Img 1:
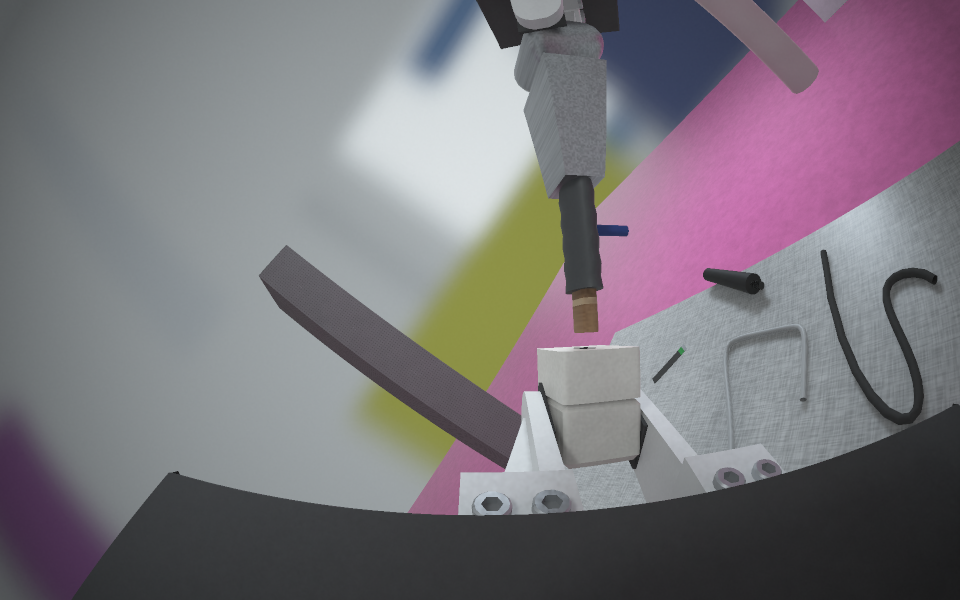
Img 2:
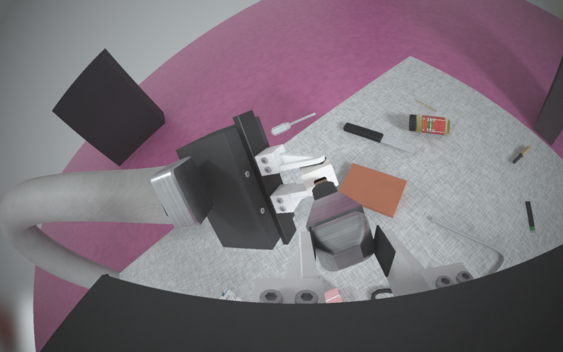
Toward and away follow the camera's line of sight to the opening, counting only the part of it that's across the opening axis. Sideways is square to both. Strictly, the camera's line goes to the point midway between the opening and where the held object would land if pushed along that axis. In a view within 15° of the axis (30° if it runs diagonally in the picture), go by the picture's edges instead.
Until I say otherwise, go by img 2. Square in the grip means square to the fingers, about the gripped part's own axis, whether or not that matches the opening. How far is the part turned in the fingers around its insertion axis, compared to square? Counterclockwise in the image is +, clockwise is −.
24°
